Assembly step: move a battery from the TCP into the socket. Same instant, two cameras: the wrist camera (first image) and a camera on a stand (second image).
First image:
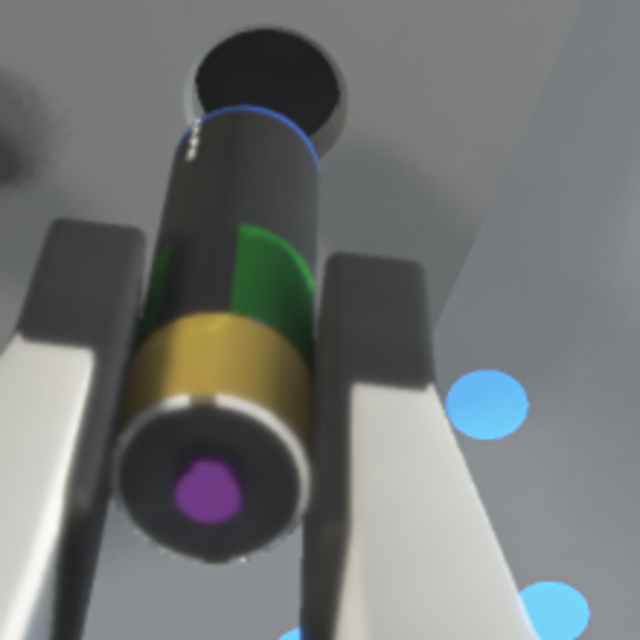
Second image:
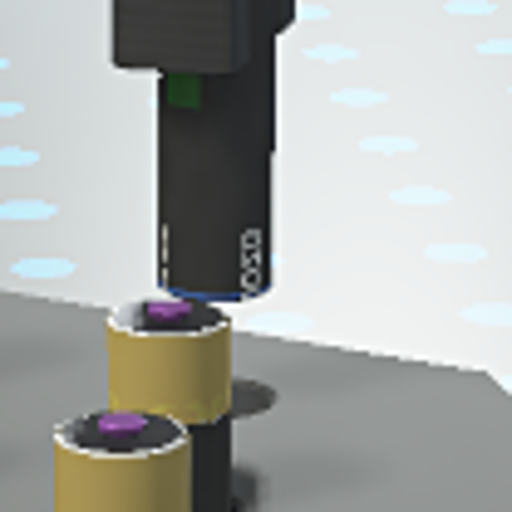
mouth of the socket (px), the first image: (265, 101)
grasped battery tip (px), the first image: (245, 170)
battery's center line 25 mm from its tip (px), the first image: (230, 301)
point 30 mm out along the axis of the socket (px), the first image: (247, 234)
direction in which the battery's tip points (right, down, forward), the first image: [0.09, -0.35, 0.93]
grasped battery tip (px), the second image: (215, 288)
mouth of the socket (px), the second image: (209, 397)
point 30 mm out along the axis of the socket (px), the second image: (209, 168)
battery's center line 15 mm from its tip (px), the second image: (216, 171)
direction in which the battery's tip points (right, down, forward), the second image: [-0.01, 0.90, 0.43]
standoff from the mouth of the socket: 14.9 mm
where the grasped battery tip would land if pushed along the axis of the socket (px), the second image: (215, 401)
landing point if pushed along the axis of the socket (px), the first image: (254, 109)

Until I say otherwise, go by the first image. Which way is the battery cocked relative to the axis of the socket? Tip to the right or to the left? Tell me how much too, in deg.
1° left

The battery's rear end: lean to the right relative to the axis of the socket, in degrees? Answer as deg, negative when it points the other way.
1

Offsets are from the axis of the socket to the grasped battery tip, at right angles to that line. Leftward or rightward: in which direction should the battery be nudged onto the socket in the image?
Rightward

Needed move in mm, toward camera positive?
1.1 mm

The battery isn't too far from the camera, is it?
Yes, it is.
